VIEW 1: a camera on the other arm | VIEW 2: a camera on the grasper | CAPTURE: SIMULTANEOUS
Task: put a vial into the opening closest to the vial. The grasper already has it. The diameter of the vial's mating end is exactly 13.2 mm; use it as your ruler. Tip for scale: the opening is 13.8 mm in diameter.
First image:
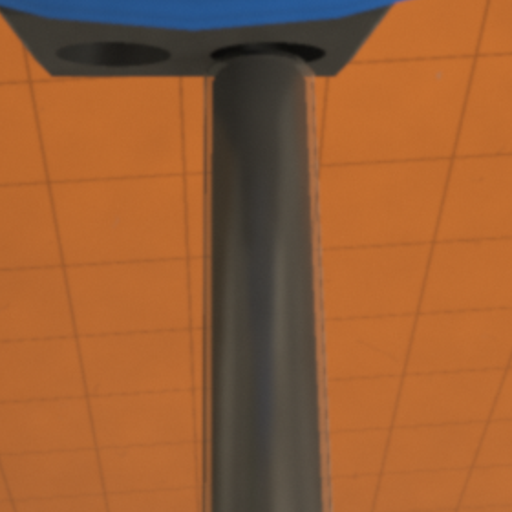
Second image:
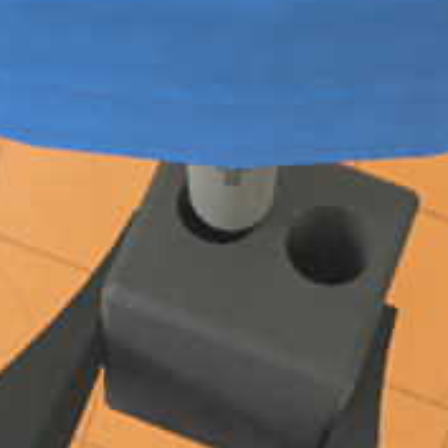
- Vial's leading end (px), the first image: (258, 71)
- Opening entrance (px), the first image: (267, 54)
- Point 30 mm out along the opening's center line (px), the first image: (270, 313)
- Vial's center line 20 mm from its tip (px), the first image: (261, 232)
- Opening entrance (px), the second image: (220, 204)
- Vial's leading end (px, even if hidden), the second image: (231, 190)
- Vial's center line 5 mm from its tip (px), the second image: (231, 182)
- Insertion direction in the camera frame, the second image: [-0.08, 0.40, 0.91]
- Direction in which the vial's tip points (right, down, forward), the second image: [0.00, 0.19, 0.98]
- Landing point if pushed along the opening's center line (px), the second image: (230, 194)
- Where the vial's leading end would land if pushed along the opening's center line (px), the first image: (258, 58)
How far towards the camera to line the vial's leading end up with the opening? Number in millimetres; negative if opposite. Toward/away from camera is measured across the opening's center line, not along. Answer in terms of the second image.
2.0
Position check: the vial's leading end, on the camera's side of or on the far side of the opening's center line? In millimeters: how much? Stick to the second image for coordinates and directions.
2.0 mm to the far side
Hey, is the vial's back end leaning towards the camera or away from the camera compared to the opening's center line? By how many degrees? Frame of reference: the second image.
13 degrees towards
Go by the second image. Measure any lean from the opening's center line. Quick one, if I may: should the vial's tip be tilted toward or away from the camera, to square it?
Toward
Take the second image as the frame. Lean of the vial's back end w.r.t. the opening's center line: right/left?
Left
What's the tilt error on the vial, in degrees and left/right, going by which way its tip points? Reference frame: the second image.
2° right
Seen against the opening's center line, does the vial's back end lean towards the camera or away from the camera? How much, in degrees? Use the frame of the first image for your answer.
14 degrees towards
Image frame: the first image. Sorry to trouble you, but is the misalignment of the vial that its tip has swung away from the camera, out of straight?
Yes
